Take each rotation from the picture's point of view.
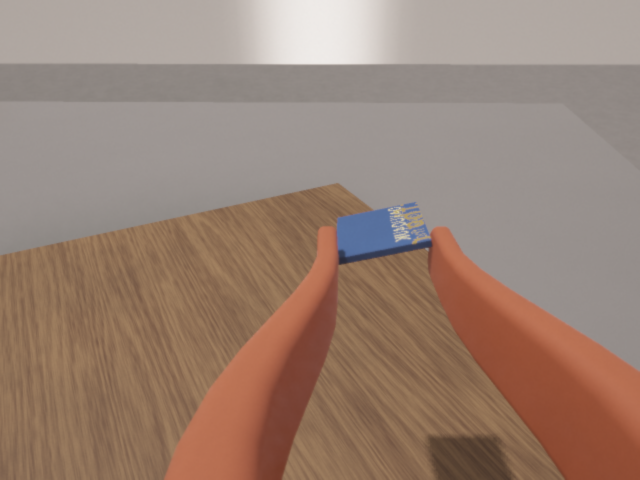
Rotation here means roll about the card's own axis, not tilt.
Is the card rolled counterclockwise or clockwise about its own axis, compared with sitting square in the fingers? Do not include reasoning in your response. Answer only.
counterclockwise
